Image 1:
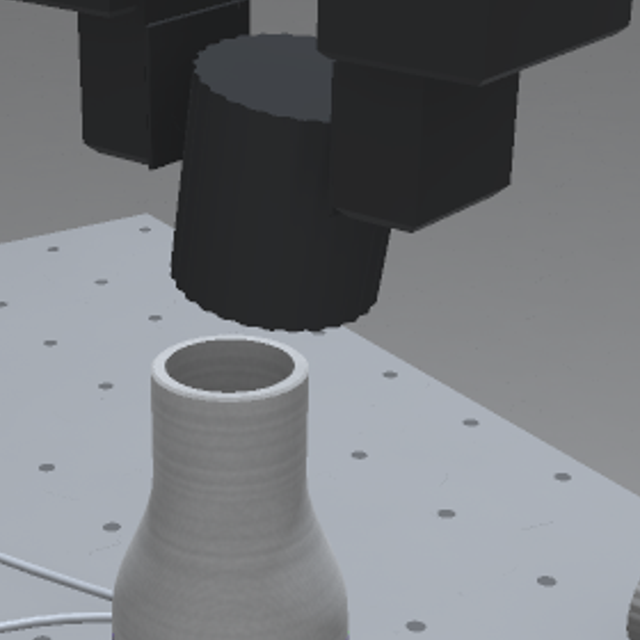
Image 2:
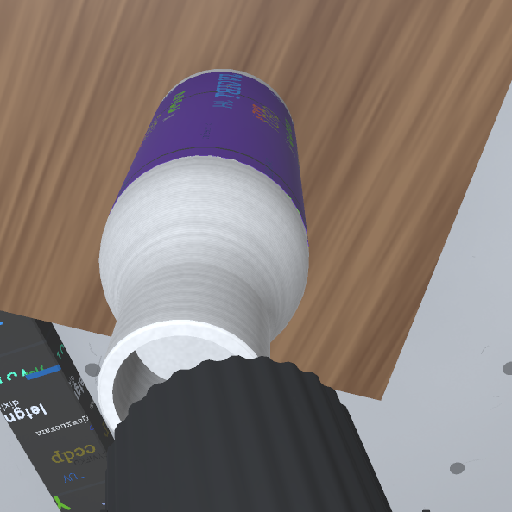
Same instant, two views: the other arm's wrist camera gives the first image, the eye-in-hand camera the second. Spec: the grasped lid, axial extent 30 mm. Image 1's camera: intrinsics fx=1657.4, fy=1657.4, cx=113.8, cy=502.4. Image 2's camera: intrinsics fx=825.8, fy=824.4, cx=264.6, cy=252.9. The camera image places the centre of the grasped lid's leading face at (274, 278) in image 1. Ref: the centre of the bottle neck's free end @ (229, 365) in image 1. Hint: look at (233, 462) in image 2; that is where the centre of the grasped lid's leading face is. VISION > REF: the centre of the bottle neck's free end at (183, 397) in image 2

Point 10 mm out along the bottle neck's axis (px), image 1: (229, 301)
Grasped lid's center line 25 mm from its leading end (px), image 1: (300, 111)
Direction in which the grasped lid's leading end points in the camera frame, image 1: [-0.08, 0.80, 0.59]
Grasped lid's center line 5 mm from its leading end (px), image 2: (239, 491)
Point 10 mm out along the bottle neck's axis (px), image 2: (176, 444)
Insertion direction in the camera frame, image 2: [0.00, -0.42, 0.91]
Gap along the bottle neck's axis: 14.9 mm
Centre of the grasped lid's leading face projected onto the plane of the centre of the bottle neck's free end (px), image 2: (237, 389)
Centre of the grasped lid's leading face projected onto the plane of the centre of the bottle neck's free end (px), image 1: (272, 375)
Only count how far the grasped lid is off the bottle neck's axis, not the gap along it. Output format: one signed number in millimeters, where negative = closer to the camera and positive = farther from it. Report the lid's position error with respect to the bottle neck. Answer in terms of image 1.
-3.7
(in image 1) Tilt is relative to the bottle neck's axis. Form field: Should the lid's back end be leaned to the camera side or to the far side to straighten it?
The back end should be leaned 7° to the far side.
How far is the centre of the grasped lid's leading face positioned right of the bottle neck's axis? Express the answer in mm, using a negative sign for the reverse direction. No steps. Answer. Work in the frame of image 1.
+6.3
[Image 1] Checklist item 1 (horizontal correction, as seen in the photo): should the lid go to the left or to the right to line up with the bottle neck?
Left
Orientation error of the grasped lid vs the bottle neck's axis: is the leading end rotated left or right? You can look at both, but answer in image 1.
Left
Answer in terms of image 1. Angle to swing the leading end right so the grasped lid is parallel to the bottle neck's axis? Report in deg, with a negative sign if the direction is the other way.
+7
